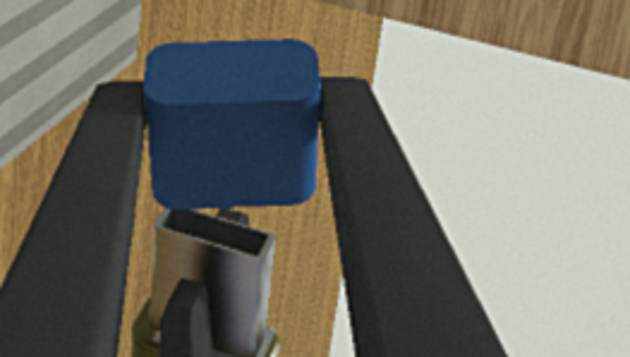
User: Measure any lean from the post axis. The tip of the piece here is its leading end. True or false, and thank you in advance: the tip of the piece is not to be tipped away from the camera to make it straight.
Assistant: True
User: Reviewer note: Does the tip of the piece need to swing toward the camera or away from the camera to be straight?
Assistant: The tip needs to swing 9.2° toward the camera.
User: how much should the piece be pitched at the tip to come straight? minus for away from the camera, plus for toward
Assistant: +9.2°
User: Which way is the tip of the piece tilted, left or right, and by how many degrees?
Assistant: Right, 4.0 degrees
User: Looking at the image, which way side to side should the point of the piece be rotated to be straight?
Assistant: Left
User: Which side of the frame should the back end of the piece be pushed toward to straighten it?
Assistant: Right
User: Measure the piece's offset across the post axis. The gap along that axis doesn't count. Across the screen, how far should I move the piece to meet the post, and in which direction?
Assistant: 1.9 mm to the left
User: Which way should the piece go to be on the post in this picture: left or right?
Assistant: left
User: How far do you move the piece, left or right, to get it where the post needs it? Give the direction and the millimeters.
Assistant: 1.9 mm left
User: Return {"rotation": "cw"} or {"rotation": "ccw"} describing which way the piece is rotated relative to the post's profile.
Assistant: {"rotation": "ccw"}
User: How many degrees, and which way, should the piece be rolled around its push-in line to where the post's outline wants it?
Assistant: 22.3° clockwise.
